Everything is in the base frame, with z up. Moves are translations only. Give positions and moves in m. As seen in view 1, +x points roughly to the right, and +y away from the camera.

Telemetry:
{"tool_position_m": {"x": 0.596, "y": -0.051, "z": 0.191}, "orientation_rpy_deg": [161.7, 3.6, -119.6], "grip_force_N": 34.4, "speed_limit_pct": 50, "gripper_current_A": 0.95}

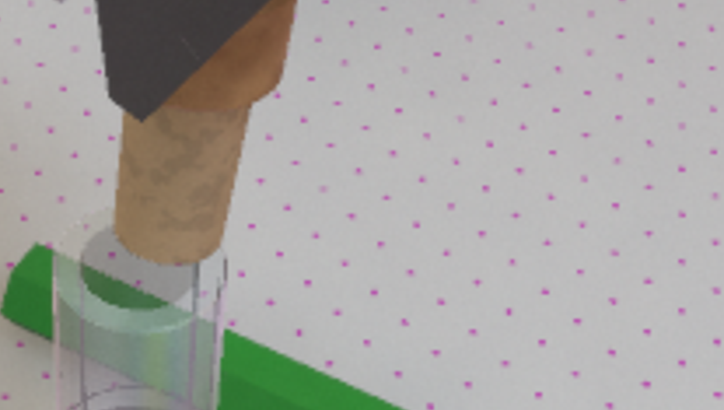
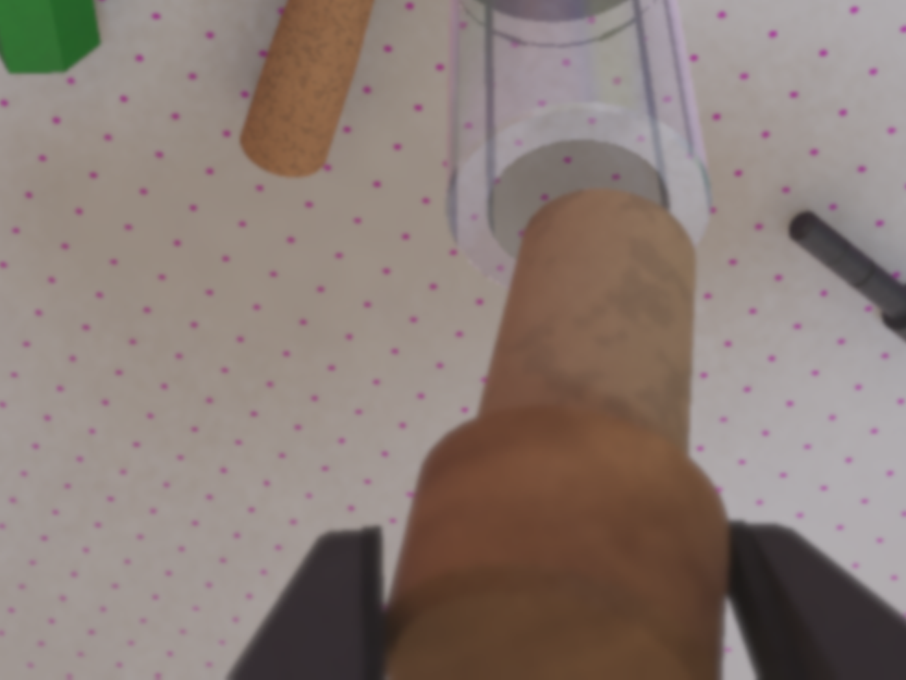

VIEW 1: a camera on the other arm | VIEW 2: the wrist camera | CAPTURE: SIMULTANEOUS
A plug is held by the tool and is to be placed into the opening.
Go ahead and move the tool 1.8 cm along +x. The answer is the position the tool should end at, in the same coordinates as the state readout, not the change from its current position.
{"x": 0.614, "y": -0.051, "z": 0.191}

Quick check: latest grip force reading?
34.4 N

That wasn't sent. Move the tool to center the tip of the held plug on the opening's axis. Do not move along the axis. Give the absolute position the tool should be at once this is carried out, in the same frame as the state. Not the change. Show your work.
Now at {"x": 0.596, "y": -0.051, "z": 0.191}
Move by {"x": -0.003, "y": 0.003, "z": 0.000}
x: 0.596 - 0.003 = 0.593
y: -0.051 + 0.003 = -0.048
z: 0.191 + 0.000 = 0.191
So: {"x": 0.593, "y": -0.048, "z": 0.191}
